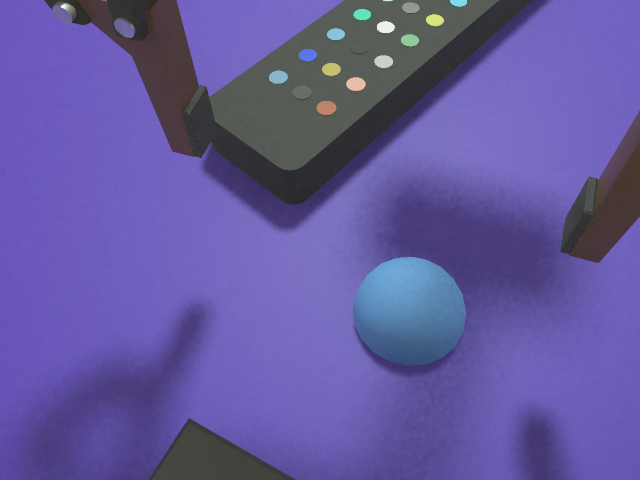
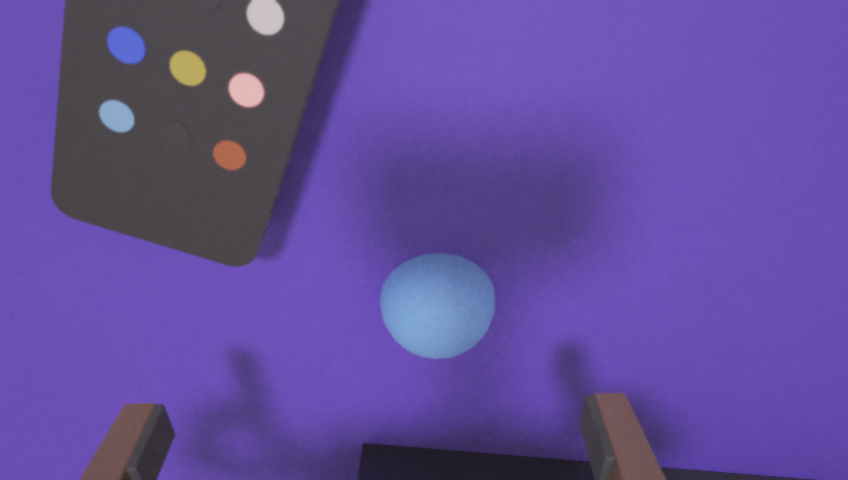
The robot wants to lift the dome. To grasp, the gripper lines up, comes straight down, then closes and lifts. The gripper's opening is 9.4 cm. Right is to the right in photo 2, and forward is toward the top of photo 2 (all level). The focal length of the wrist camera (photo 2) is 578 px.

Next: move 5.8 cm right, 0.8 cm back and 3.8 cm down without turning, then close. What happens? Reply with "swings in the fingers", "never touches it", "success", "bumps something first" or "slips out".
bumps something first

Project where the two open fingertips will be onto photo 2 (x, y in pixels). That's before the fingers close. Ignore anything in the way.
(420, 328) and (740, 322)

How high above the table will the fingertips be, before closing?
1.1 cm

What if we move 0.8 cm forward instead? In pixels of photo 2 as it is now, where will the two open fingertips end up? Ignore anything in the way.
(162, 395) and (586, 386)

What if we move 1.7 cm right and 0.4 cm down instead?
(248, 404) and (648, 395)

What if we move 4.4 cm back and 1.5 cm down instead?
(224, 477) and (546, 469)
